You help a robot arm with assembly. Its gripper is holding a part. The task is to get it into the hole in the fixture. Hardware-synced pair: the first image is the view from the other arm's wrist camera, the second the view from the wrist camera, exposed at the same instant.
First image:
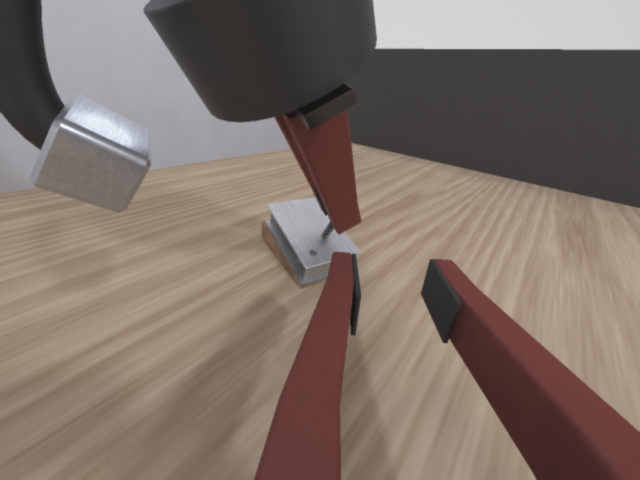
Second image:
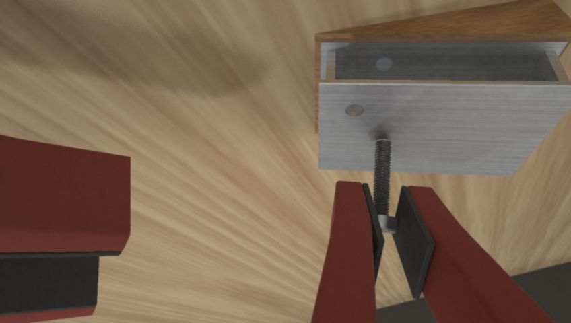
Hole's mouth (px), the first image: (313, 252)
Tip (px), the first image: (323, 237)
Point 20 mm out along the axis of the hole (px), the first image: (318, 233)
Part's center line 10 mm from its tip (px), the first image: (329, 228)
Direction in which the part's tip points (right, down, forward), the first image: [-0.48, 0.71, 0.51]
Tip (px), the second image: (383, 141)
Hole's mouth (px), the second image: (354, 110)
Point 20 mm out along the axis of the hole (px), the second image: (355, 160)
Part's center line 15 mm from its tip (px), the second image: (381, 181)
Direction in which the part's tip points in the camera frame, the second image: [0.11, -0.96, 0.26]
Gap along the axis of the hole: 1.0 mm
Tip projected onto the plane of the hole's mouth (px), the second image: (383, 139)
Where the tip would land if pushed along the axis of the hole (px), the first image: (323, 238)
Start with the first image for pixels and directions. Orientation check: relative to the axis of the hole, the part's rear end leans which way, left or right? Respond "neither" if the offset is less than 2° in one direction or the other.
Right
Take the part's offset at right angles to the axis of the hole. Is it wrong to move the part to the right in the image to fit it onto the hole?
Yes
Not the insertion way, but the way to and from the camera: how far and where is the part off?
19.1 mm too far from the camera
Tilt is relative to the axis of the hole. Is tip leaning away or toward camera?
toward
